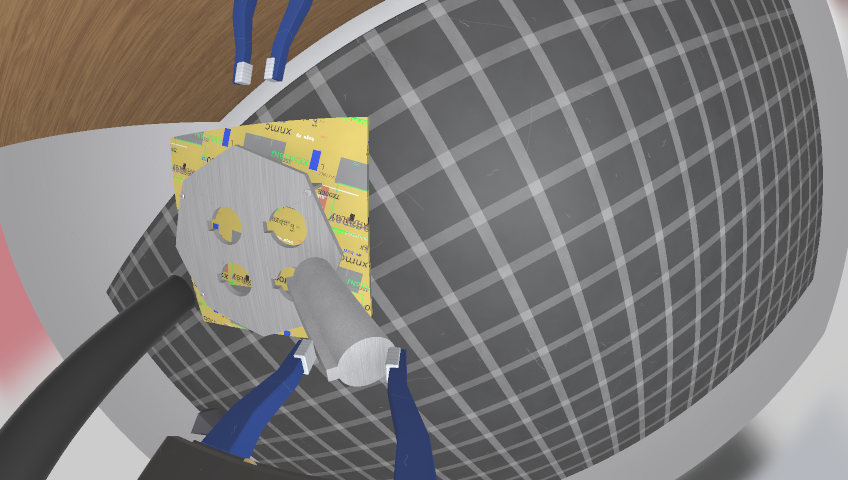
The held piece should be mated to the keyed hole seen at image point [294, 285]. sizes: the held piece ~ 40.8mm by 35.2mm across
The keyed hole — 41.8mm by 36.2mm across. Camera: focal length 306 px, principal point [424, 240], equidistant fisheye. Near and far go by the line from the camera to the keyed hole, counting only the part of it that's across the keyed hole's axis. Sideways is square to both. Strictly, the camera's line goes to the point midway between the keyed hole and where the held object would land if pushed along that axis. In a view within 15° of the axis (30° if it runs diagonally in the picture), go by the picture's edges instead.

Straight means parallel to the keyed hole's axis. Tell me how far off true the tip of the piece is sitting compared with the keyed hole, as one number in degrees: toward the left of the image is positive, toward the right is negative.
27°

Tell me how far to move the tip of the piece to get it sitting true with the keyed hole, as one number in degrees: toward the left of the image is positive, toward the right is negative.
-27°

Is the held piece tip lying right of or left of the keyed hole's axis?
right

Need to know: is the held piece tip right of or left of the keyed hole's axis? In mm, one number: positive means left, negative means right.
-8

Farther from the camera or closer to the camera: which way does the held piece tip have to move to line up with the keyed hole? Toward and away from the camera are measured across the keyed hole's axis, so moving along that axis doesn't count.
farther

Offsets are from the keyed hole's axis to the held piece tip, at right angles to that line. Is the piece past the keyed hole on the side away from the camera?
No

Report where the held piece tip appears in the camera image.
[313, 276]

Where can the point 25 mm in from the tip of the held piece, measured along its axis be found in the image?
[321, 291]

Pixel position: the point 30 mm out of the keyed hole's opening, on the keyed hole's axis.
[281, 302]

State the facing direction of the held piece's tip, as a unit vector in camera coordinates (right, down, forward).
[-0.55, -0.33, 0.77]

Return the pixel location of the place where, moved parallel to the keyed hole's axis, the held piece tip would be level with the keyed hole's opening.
[317, 271]

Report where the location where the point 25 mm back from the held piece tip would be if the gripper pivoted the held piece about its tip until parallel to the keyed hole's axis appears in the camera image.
[302, 291]
